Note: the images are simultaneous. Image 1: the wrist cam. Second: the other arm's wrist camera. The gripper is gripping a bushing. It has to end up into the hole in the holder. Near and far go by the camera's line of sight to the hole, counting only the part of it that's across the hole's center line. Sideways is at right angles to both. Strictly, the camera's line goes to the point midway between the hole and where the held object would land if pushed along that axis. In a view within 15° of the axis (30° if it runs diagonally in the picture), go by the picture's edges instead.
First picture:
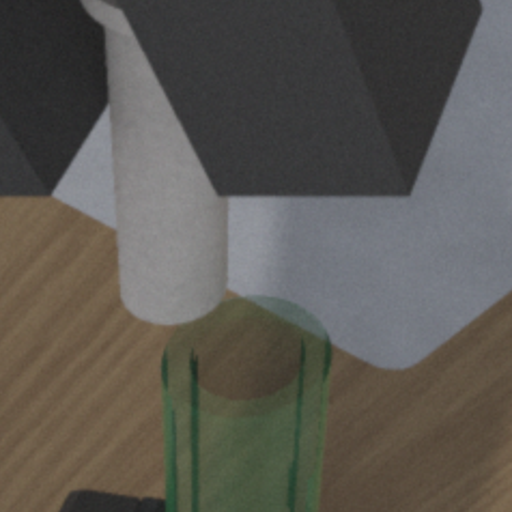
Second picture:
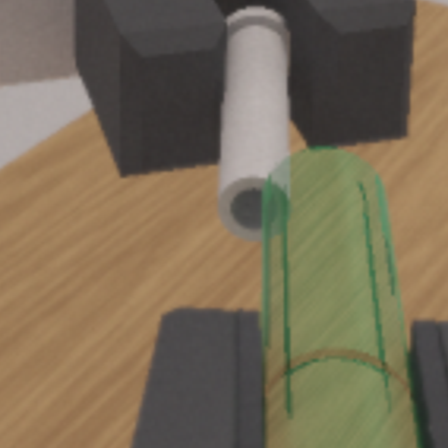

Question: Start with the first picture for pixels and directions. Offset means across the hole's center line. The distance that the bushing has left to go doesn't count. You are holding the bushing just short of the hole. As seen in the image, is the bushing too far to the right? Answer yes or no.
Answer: No

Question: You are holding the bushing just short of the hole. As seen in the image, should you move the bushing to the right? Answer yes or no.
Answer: Yes

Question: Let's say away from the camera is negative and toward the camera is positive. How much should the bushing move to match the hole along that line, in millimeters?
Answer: +5 mm
